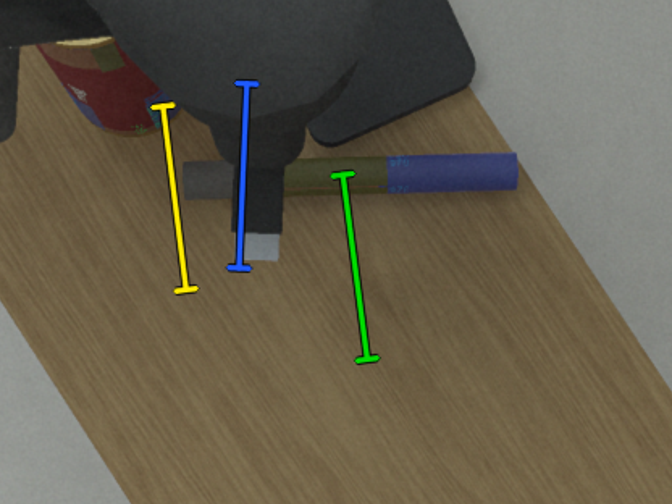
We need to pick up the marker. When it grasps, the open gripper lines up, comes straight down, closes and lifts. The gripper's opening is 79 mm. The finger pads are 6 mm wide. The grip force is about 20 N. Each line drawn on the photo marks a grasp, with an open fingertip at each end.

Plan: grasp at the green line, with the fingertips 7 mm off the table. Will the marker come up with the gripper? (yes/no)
no
